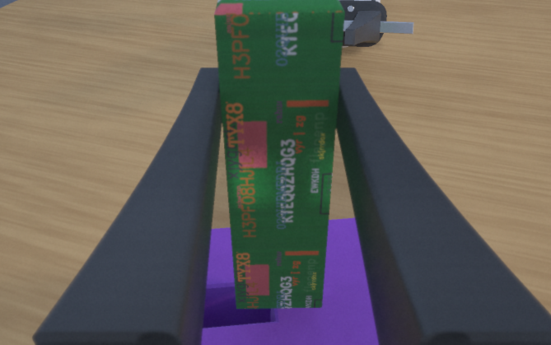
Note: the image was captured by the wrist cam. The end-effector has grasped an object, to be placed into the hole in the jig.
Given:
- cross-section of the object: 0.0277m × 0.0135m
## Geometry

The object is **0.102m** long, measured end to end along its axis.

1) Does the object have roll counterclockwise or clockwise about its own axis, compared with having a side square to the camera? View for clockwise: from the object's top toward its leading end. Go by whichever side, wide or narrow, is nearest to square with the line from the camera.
Counterclockwise

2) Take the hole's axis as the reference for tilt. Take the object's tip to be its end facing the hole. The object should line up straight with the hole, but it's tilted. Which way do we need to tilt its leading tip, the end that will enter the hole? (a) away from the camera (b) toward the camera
a

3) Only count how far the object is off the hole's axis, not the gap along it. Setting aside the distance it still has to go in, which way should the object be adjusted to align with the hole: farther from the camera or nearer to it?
Farther

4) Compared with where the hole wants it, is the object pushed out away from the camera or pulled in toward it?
Pulled in

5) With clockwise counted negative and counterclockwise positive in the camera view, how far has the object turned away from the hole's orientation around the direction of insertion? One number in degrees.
-5°

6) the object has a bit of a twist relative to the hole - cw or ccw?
cw

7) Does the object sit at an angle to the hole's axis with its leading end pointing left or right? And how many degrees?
1° right

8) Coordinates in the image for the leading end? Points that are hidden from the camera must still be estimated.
(278, 292)

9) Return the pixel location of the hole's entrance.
(232, 303)

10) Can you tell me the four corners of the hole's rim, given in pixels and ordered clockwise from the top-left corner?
(191, 288), (270, 281), (275, 319), (190, 327)

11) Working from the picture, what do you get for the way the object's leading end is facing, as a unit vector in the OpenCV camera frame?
[0.02, 0.87, 0.50]

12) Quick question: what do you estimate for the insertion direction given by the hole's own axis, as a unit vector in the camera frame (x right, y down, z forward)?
[0.01, 0.85, 0.53]

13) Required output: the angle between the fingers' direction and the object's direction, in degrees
94

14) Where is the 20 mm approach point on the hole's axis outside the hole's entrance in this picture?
(229, 267)

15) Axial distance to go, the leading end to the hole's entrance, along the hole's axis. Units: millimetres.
8.9 mm

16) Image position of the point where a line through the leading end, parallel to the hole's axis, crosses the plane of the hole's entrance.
(278, 307)

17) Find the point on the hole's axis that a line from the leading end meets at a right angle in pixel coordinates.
(231, 288)

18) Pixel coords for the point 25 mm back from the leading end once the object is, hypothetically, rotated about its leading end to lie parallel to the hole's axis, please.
(279, 242)
